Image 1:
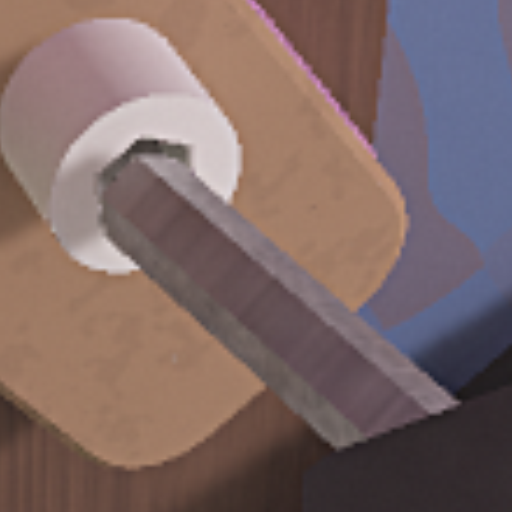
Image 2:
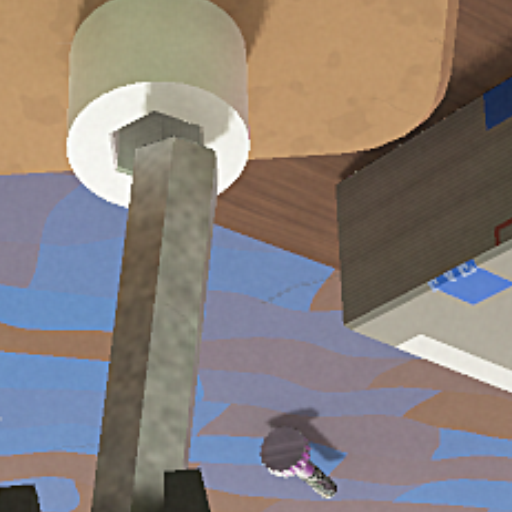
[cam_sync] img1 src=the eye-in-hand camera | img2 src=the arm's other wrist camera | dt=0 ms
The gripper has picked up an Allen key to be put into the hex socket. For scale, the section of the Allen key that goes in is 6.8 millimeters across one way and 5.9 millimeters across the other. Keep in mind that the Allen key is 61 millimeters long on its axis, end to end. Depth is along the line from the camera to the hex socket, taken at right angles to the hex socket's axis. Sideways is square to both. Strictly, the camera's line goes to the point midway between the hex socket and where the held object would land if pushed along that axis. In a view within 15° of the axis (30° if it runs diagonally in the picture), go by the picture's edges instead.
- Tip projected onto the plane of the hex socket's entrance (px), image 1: [126, 179]
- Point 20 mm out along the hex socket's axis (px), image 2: [158, 369]
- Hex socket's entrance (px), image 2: [158, 149]
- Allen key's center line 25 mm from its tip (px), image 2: [142, 471]
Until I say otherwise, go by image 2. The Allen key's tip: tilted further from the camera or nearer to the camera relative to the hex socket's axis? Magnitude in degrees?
Nearer, 10°
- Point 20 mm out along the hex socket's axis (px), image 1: [280, 374]
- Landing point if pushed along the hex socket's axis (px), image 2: [178, 141]
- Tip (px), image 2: [178, 158]
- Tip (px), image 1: [136, 194]
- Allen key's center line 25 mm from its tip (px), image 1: [380, 411]
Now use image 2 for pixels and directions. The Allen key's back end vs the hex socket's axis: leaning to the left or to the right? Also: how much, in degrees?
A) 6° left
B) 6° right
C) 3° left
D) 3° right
A
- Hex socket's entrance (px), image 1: [146, 185]
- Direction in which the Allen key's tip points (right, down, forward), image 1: [-0.62, -0.63, 0.47]
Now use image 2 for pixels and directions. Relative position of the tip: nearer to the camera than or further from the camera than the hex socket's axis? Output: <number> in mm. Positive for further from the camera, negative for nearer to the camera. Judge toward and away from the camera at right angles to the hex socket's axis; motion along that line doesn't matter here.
-0.7
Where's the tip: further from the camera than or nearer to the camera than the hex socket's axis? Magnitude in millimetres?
Nearer, 0.7 mm
